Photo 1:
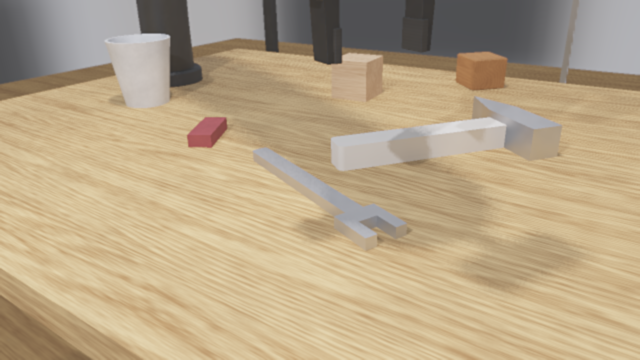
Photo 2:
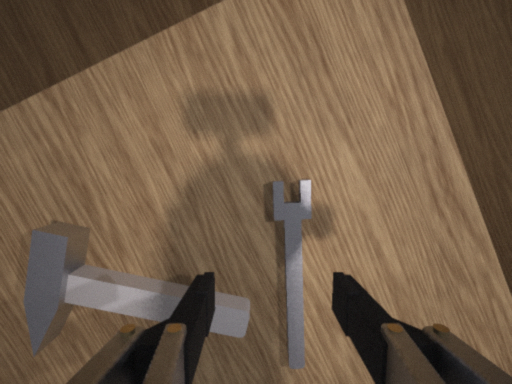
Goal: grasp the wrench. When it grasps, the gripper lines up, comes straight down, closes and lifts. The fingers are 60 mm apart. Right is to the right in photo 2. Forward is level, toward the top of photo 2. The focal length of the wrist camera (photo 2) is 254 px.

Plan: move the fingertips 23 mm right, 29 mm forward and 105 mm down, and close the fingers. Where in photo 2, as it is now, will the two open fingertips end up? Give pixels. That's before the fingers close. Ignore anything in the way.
(258, 202) and (324, 202)

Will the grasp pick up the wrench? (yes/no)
yes
